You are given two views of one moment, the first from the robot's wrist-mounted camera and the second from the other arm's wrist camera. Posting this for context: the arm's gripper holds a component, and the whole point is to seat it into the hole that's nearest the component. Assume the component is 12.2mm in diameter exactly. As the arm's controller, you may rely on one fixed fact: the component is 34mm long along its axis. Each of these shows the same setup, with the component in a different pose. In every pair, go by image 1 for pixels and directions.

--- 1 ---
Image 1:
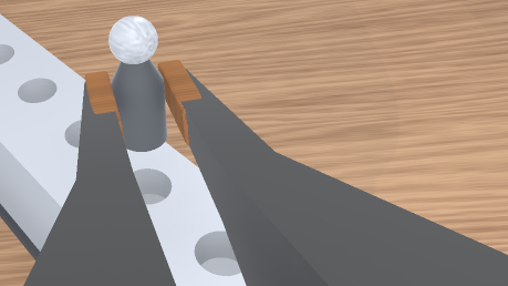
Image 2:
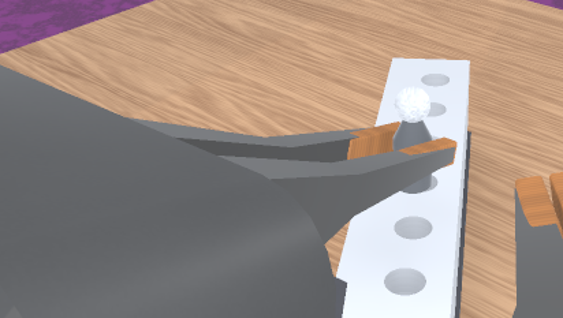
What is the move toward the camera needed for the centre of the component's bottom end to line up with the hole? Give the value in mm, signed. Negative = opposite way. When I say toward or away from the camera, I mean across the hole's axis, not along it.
-0.3
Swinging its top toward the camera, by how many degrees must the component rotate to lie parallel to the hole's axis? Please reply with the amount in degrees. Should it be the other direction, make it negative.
0.0
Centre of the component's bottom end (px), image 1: (142, 136)
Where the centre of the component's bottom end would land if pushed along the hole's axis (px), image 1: (147, 186)

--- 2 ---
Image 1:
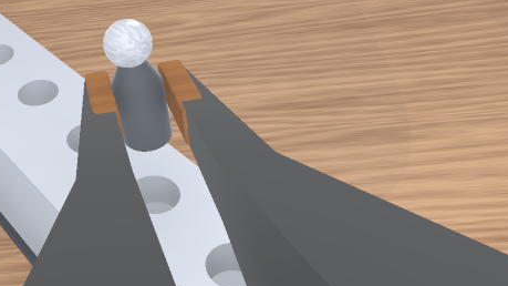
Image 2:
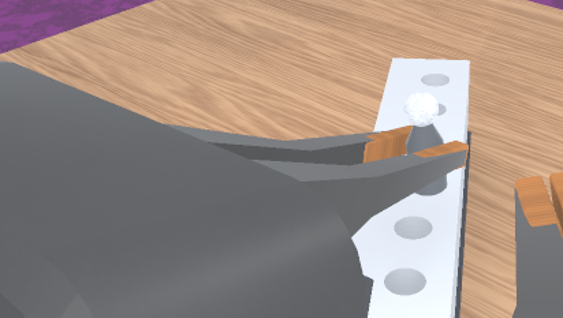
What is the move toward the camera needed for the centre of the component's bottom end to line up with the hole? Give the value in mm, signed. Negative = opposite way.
8.3
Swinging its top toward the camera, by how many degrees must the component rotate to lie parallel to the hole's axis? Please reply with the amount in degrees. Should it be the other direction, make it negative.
-2.3
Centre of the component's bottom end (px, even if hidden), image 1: (147, 135)
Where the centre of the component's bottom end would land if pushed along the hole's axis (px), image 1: (150, 170)

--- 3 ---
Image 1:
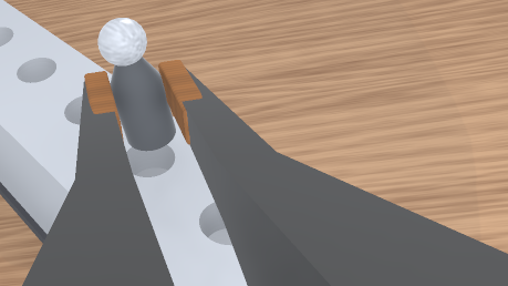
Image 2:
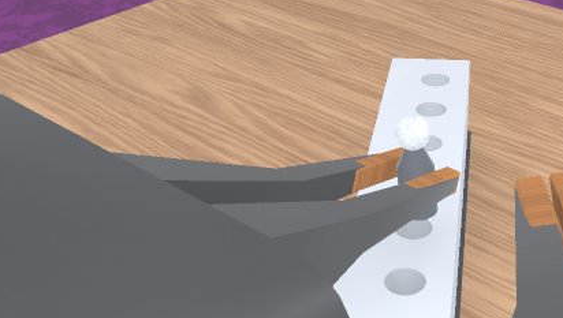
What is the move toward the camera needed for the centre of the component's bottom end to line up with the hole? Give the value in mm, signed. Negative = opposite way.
1.2
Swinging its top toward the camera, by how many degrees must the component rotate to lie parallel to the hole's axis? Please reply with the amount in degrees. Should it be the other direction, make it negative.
0.1
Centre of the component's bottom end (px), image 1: (151, 134)
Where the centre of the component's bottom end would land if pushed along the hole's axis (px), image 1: (155, 154)
